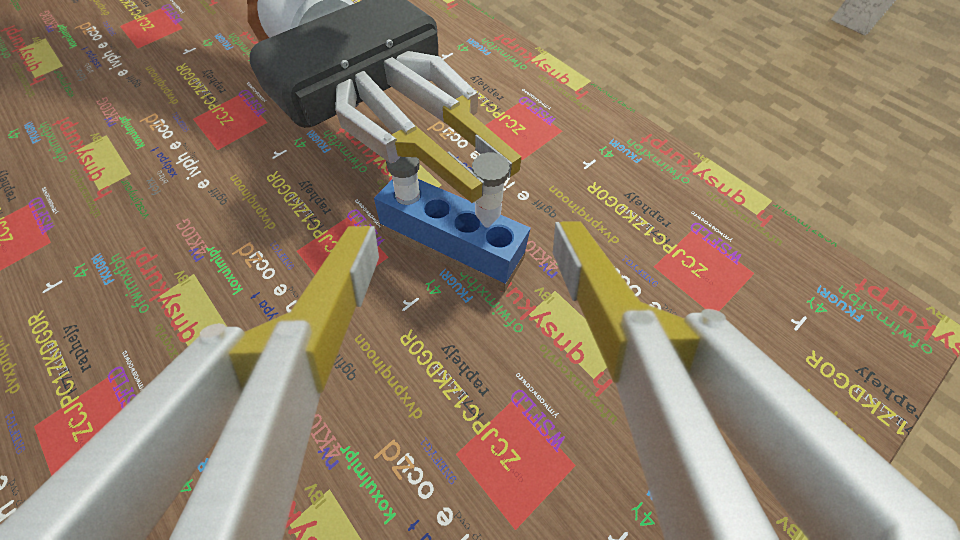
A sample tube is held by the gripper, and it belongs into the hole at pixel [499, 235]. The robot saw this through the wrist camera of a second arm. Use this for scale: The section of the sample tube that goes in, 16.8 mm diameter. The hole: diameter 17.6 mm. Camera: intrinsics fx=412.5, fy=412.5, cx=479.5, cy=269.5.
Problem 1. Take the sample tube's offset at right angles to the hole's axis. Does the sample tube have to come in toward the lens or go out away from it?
in
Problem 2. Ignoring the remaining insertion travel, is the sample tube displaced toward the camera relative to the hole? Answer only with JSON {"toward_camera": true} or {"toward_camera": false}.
{"toward_camera": false}
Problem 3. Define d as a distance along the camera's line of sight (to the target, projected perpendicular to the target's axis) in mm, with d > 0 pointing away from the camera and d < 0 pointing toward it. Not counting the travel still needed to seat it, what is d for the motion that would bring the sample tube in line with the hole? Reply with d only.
-7.8
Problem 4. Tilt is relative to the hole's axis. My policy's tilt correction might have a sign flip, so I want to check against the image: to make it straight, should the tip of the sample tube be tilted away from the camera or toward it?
The tip should be tilted toward the camera.
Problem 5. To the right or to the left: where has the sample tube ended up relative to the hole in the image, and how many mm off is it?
To the left, 8.9 mm
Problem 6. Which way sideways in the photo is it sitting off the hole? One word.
left
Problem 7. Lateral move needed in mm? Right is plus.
8.9 mm
